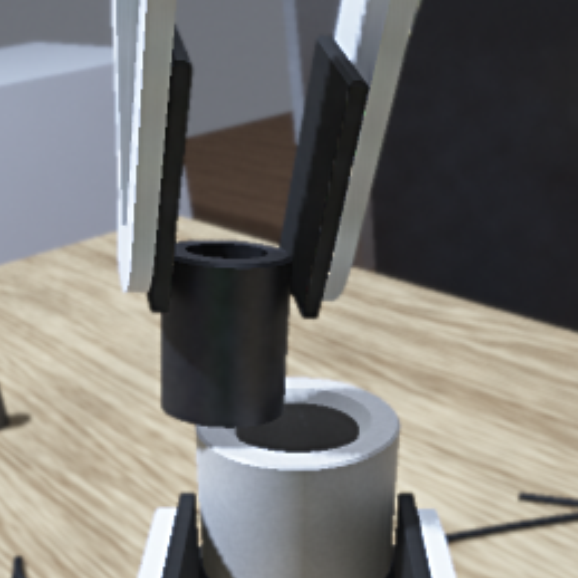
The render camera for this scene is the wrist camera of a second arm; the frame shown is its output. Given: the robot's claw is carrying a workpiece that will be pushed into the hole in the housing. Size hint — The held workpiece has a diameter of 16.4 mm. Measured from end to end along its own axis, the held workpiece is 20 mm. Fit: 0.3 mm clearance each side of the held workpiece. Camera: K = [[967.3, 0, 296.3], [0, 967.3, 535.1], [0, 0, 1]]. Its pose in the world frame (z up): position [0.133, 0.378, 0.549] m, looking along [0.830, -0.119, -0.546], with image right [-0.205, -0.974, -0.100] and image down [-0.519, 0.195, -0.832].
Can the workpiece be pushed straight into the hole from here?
Not yet. Tilt the workpiece's rear end 3° to the left and 6° toward the viewer, pivoting on its leading end. Move the workpiece 10.0 mm to the right and 0.7 mm away from the viewer. Then guide it straight in.
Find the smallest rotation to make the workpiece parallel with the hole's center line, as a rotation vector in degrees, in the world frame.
[-4, -5, -1]
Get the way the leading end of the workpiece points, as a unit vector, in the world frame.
[-0.08, 0.18, -0.98]
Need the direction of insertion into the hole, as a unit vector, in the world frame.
[0.01, 0.10, -0.99]
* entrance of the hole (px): [297, 418]
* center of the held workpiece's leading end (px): [222, 406]
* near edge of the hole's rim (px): [300, 447]
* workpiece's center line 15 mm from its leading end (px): [225, 292]
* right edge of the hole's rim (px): [359, 417]
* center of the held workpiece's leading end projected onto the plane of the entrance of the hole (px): [223, 421]
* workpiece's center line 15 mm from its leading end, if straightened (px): [218, 295]
